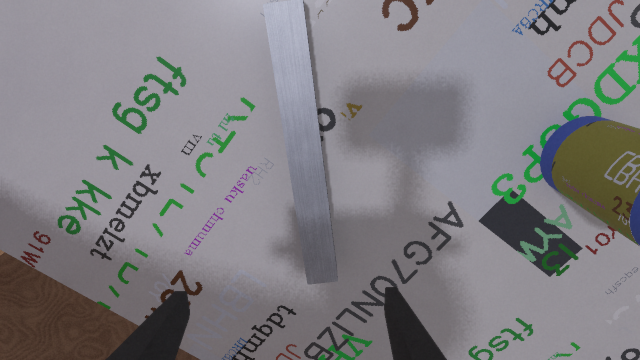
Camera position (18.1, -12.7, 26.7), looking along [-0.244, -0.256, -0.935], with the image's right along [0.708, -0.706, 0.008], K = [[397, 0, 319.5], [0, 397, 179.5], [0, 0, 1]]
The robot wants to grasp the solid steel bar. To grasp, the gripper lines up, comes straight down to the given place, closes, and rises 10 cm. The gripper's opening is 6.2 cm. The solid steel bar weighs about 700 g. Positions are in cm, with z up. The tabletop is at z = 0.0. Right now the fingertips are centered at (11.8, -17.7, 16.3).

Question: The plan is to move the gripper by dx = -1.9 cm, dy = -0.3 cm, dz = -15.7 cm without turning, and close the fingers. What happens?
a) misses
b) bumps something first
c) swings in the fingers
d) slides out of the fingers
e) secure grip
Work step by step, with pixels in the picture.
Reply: Open fingertips: (242, 176) and (330, 174)
Their height above the table: 0.6 cm
Way in: clear.
The fingers overlap it by 1.5 cm from their tips.
Width at the pads: 2.2 cm
Once gripped, the pads press on it head-on.
Weight: about 700 g
Center of mass: (305, 155), 1.6 cm horizontally from the middle of where it's gripped
The pads can hold that.
Answer: e
